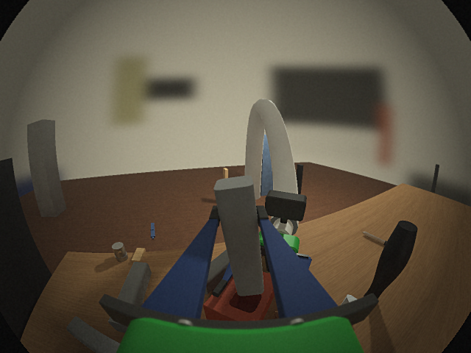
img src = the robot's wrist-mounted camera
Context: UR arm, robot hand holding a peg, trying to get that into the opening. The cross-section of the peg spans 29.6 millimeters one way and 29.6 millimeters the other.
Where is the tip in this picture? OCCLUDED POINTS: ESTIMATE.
(250, 285)
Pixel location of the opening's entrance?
(245, 299)
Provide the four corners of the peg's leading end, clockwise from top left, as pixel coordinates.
(237, 277), (261, 274), (264, 293), (237, 296)
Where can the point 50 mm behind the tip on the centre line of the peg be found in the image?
(245, 254)
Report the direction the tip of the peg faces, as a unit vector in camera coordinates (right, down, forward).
[0.15, 0.96, 0.25]
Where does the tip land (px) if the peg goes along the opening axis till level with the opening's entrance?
(249, 294)
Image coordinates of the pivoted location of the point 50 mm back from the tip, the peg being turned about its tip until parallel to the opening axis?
(252, 253)
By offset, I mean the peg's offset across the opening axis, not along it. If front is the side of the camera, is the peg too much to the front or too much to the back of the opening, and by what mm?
Too much to the back, 8 mm.
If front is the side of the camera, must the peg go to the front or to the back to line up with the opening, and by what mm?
To the front, 8 mm.
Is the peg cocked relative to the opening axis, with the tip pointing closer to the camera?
no
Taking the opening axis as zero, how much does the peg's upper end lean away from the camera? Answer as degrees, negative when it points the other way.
-2
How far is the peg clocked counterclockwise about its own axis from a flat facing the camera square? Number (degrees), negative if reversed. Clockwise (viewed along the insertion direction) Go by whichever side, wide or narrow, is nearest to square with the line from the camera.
-4
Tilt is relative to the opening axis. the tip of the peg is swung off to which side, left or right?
right
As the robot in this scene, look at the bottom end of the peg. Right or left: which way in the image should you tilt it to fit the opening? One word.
left
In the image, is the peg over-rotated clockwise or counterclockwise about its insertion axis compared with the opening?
counterclockwise
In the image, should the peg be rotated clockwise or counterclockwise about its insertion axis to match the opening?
clockwise
